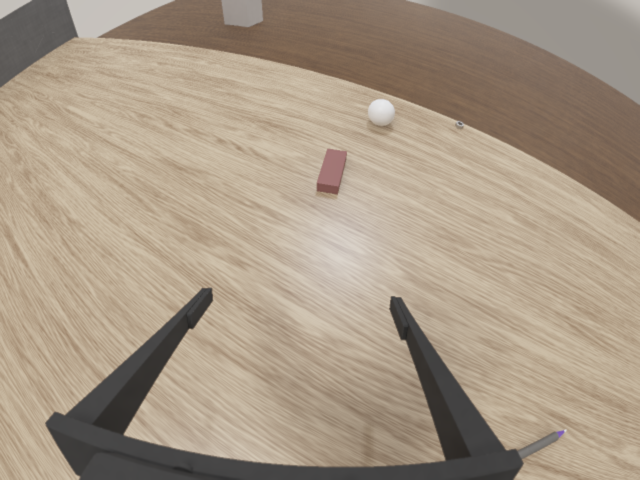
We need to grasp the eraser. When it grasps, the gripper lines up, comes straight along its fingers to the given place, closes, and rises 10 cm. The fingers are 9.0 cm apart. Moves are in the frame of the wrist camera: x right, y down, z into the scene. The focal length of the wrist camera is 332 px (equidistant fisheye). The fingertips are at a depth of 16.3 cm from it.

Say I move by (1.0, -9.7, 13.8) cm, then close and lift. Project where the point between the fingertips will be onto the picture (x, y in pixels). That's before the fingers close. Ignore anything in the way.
(319, 167)

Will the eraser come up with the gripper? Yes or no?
No
